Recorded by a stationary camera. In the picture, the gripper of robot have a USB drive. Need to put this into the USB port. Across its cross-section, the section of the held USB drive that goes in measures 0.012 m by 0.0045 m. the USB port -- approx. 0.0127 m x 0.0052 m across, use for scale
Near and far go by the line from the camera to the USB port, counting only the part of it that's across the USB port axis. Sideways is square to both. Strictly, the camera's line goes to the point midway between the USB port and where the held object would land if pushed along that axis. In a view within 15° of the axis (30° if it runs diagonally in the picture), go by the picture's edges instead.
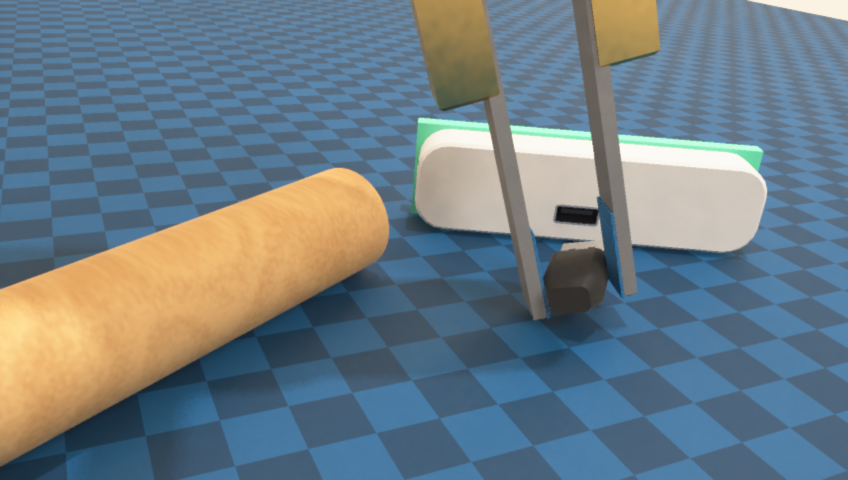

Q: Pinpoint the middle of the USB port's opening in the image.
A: [576, 215]
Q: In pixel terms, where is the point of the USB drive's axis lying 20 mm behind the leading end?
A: [576, 278]
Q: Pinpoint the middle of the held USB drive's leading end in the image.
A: [585, 248]
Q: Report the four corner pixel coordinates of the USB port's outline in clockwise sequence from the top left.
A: [557, 205], [598, 209], [596, 224], [554, 221]
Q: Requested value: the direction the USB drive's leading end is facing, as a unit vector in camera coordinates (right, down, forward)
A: [0.31, -0.37, 0.88]
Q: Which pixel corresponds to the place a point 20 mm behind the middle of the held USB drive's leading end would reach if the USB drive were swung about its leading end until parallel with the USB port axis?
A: [596, 282]
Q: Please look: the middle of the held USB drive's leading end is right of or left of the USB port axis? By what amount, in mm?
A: 1 mm left
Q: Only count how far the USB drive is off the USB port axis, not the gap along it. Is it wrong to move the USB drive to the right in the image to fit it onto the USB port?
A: No
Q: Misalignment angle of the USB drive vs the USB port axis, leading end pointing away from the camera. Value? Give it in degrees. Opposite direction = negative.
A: 8
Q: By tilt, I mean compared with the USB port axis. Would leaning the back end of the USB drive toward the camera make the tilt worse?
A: Yes
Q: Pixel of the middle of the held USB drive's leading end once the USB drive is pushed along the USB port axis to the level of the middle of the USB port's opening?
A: [574, 215]
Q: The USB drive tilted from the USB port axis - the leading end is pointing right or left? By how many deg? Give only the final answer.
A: 13° right
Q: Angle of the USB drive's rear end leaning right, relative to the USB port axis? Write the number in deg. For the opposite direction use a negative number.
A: -13
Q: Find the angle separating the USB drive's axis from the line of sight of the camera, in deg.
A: 23
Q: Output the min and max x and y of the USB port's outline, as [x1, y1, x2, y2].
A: [554, 205, 598, 224]
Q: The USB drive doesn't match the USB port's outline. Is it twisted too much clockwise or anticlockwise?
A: anticlockwise
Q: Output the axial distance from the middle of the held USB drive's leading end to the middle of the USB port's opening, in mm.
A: 24
